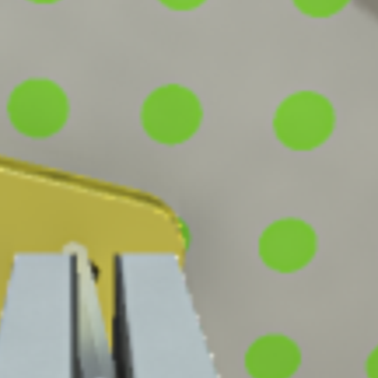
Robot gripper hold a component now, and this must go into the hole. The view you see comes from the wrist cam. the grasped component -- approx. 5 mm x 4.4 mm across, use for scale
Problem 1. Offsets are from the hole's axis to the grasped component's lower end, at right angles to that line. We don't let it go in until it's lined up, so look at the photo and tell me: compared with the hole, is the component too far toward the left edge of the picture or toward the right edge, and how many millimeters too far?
Toward the left edge, 2.2 mm
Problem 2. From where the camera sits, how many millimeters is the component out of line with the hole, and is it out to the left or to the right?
2.2 mm, to the left
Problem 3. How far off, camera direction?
6.7 mm too close to the camera.
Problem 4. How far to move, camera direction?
6.7 mm away from the camera.
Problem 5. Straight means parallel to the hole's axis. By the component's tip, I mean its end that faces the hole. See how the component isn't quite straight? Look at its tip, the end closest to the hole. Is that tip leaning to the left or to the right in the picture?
Left
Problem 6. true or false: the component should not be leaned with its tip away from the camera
true
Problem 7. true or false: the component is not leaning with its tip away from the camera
false
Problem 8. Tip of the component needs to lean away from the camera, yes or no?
No
